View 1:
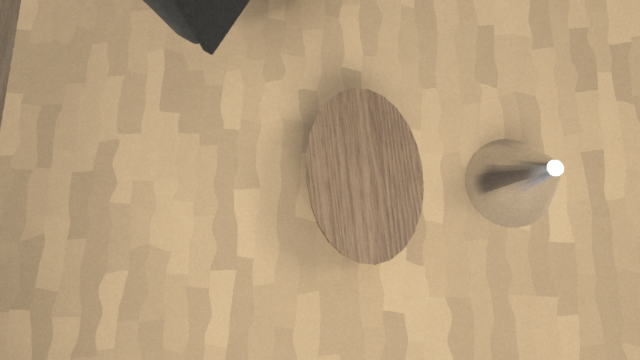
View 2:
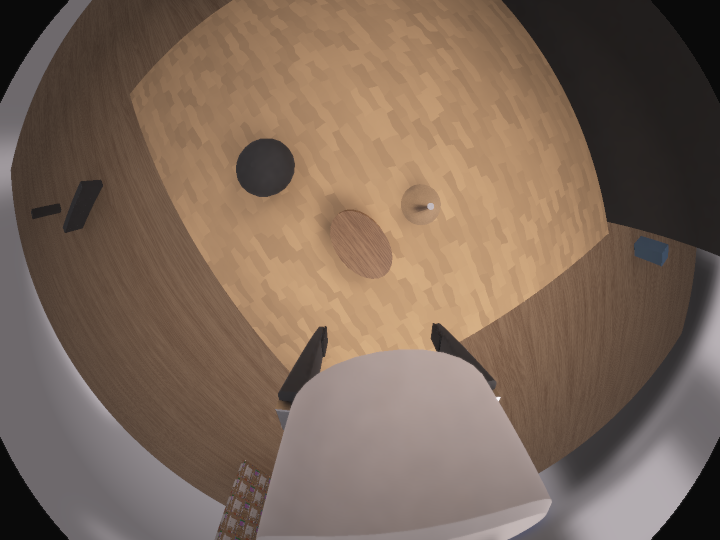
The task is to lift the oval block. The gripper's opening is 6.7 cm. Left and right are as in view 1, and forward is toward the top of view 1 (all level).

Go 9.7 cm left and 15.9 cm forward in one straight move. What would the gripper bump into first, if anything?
Nothing
